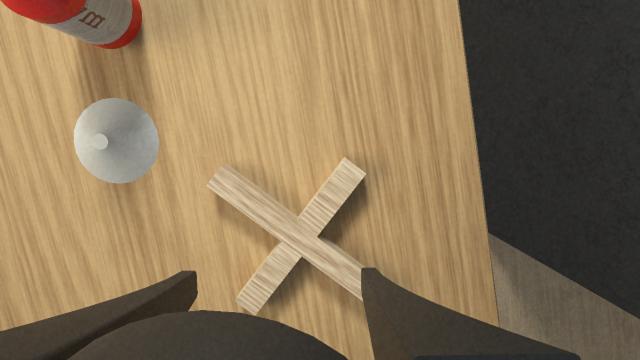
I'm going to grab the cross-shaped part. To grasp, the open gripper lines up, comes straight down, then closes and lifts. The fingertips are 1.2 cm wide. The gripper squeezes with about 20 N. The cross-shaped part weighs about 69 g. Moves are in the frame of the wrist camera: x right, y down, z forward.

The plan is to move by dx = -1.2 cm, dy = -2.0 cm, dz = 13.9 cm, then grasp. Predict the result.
A finger hits the cross-shaped part on the way in.

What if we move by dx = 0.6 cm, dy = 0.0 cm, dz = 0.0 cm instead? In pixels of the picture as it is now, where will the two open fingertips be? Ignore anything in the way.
[210, 283] and [373, 280]

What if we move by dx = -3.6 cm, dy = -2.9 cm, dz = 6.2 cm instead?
[172, 204] and [289, 202]
